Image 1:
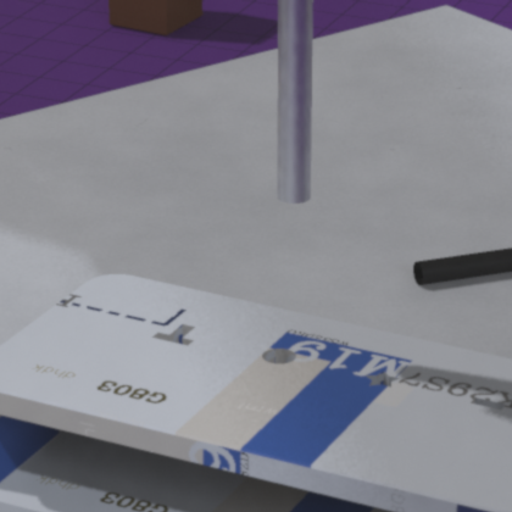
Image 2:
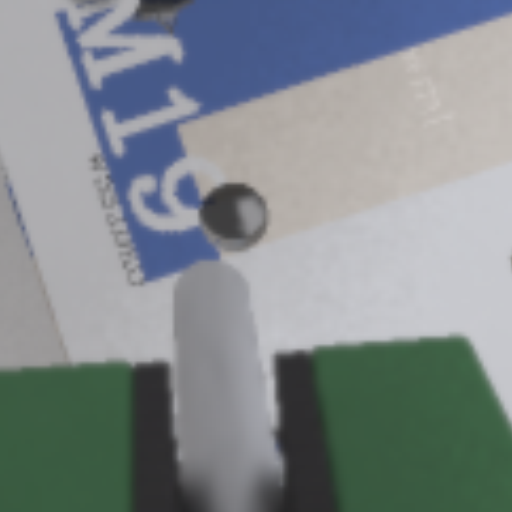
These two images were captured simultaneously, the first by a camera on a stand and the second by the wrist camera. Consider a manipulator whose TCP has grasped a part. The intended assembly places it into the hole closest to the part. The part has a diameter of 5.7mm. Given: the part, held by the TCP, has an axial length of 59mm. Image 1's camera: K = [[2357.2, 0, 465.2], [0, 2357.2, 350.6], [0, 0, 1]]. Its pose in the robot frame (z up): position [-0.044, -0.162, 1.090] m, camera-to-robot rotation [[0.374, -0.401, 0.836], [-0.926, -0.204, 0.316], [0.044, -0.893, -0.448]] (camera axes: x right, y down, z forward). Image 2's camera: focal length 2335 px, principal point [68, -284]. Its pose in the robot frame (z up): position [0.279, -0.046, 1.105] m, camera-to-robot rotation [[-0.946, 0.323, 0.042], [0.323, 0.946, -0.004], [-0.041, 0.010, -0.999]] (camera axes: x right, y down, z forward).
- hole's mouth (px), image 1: [279, 356]
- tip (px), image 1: [293, 196]
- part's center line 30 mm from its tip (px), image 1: [295, 28]
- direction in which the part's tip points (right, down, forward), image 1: [-0.04, 0.89, 0.45]
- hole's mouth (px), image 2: [233, 217]
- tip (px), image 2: [211, 298]
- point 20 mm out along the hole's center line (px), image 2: [241, 274]
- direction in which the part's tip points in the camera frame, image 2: [0.03, -0.01, 1.00]
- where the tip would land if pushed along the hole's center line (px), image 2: [204, 209]
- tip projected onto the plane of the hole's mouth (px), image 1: [292, 352]

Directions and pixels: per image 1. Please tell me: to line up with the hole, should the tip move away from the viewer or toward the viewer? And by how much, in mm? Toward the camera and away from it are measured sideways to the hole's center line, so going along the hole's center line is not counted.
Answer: toward, 1.4 mm

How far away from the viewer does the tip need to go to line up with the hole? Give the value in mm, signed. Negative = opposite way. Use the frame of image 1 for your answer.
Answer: -1.4

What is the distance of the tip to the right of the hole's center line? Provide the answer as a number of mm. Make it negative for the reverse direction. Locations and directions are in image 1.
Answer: 2.2

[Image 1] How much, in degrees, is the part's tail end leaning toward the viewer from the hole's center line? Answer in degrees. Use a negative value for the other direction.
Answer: 0

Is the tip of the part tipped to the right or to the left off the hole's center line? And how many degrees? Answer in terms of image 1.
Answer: 0°

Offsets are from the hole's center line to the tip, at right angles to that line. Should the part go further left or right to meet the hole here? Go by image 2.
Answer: right

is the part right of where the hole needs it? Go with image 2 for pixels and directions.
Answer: no
